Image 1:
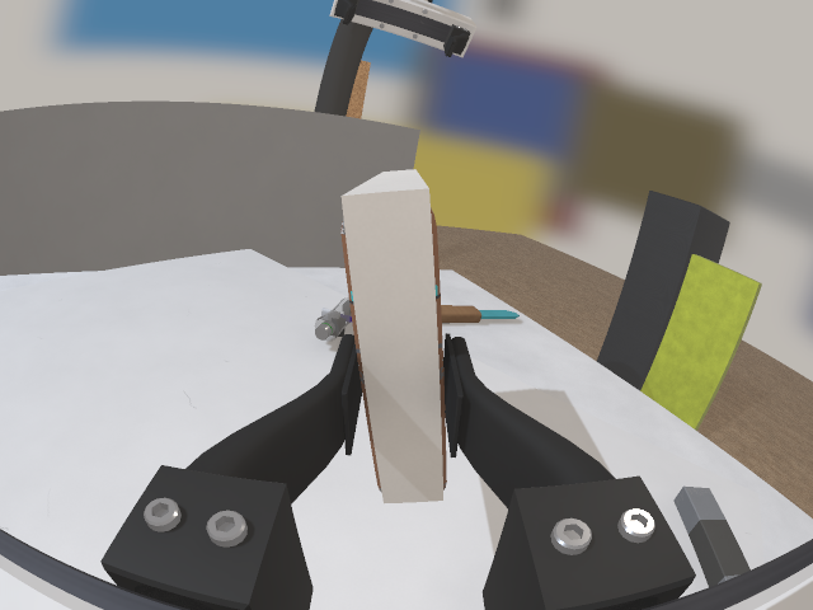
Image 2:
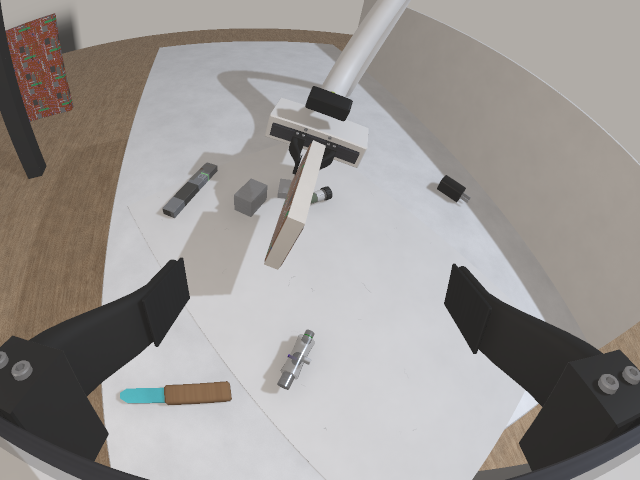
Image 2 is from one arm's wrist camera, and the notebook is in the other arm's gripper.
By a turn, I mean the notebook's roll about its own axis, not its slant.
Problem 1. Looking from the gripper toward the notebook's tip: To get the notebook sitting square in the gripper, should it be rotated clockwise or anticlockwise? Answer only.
clockwise
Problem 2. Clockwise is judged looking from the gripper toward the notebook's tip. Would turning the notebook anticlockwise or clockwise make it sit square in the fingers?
clockwise
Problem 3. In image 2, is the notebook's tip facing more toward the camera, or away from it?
toward
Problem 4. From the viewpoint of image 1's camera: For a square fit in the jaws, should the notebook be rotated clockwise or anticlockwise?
clockwise
